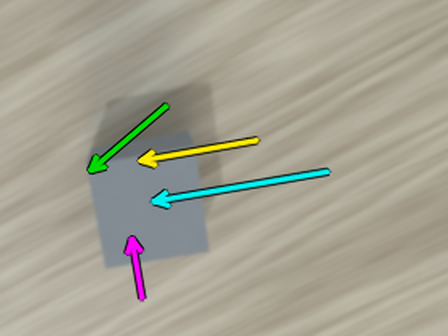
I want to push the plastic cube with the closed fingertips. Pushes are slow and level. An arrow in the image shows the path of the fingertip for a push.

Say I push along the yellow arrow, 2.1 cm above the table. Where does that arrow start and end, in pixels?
From (256, 140) to (141, 160)

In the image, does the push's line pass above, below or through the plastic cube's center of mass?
Above it

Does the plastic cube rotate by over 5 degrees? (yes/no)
yes
